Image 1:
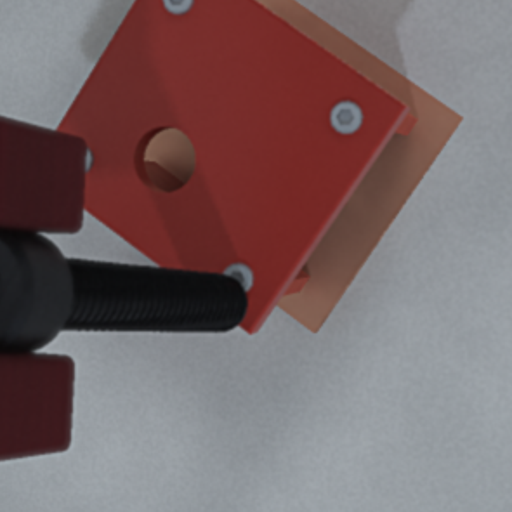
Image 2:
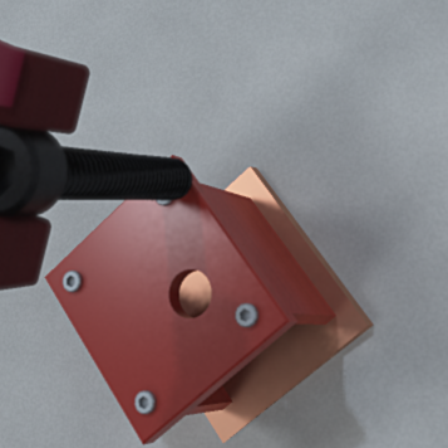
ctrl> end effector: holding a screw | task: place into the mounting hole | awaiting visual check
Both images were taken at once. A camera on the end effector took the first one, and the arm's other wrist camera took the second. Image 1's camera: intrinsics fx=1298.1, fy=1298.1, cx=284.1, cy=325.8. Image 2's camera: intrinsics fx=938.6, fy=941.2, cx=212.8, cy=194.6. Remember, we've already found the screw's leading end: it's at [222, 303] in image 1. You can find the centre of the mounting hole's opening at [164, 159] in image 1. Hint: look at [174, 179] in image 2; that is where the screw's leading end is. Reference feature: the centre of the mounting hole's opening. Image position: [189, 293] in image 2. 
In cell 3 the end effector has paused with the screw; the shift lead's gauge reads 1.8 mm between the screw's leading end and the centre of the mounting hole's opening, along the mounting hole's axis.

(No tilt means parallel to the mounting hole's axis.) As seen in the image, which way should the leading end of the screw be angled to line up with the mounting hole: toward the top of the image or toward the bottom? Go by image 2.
bottom
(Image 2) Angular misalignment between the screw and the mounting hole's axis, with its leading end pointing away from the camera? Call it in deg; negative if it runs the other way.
7
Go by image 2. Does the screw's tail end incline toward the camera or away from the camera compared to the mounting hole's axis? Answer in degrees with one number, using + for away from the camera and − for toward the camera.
-7
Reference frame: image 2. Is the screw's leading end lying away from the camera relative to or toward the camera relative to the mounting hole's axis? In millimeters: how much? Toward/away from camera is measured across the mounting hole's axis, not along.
Away, 6.7 mm
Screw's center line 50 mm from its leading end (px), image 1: [6, 290]
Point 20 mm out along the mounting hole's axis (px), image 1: [105, 154]
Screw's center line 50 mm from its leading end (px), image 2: [18, 170]
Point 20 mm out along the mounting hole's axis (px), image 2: [130, 289]
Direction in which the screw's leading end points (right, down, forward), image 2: [0.38, 0.01, 0.92]
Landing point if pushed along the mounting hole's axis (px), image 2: [178, 180]
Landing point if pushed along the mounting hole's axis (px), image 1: [226, 302]
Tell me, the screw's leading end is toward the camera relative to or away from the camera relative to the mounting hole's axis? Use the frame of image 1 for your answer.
Toward
